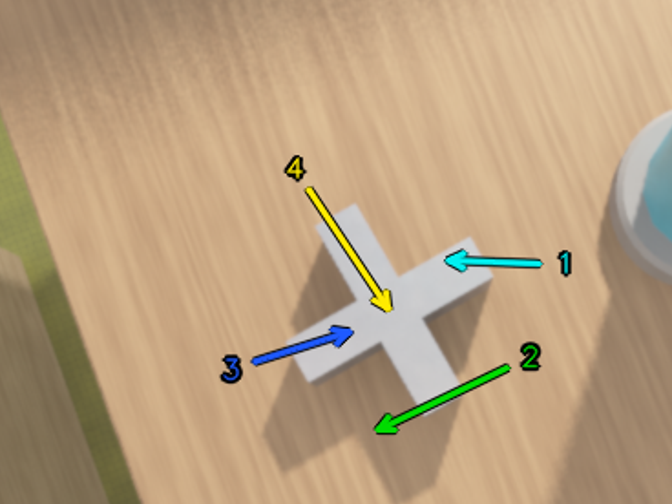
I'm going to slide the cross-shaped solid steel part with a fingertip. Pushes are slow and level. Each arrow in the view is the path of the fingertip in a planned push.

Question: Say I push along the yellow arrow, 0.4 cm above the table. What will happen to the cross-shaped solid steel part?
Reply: It slides along with almost no turn.
